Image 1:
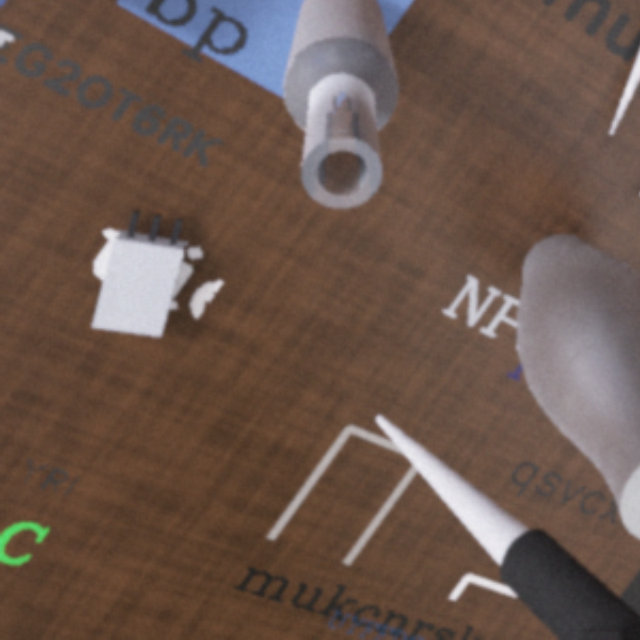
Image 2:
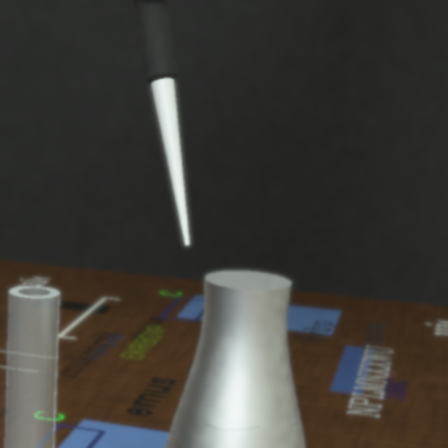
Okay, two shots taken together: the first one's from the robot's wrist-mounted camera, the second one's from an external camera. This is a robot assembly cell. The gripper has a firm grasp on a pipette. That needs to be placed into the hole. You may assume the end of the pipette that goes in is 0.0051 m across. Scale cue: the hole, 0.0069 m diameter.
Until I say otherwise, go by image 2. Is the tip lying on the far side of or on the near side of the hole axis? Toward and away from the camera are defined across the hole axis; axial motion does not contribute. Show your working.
Image 2: tip at [187, 245], hole at [34, 292]
Image 1: tip at [379, 418], hole at [342, 173]
Let g be the gap along the axis, d the offset away from image 2's camera, and s the offset to the right in image 2
s ≈ 32.4 mm
In image 2 it looks 11.5 mm out along the axis: 0.97 g + 0.24 d - 0.02 s = 11.5
In image 1 it looks 5.1 mm across the axis (right is positive): 0.95 d - 0.31 s = 5.1
Solving: g = 8.6 mm, d = 15.9 mm
=> Far side
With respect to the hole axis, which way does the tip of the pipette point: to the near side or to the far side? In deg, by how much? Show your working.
If it were straight, the pipette would be seen about 78° from end-on
It's seen about 99° from end-on
Its rear end leans 99 - 78 = 21° to the far side, so its tip points to the near side
=> 21 degrees to the near side
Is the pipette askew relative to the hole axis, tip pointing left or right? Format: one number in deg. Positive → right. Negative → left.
11
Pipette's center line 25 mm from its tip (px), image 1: [466, 500]
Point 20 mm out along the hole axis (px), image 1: [342, 226]
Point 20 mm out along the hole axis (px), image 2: [37, 199]
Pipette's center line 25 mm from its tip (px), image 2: [170, 136]
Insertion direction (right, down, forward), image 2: [-0.01, 0.98, 0.22]
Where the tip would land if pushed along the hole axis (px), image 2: [185, 282]
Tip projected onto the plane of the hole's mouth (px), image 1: [377, 387]
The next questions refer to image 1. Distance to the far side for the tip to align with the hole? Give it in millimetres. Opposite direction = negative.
-35.9
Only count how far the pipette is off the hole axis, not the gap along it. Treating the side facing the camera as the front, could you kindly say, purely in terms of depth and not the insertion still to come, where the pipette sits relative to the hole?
Behind it
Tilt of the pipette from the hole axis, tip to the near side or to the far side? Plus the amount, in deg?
3 degrees to the far side
